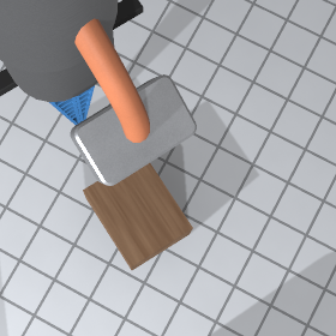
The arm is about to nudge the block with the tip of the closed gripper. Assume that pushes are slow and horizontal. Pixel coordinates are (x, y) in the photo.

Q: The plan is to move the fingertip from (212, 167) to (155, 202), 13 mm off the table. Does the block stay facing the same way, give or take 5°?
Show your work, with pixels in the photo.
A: In the photo, it goes mostly left.
The center of mass is at (137, 212).
The push's line passes through the center of mass.
Pushing left, through the center of mass, slides it with almost no turn.
Answer: Yes.
